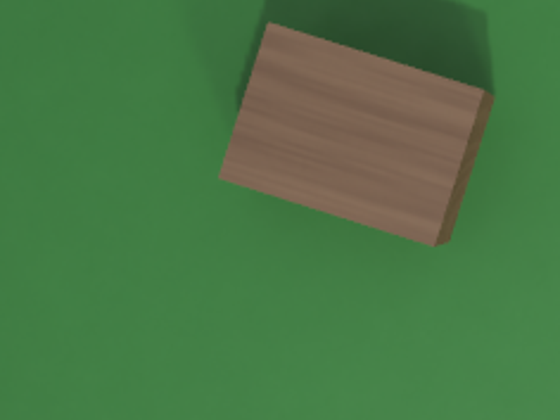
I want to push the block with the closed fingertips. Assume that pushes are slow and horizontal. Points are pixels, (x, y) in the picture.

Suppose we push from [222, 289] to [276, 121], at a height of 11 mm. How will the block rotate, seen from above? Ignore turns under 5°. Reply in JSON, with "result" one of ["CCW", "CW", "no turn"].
{"result": "CW"}
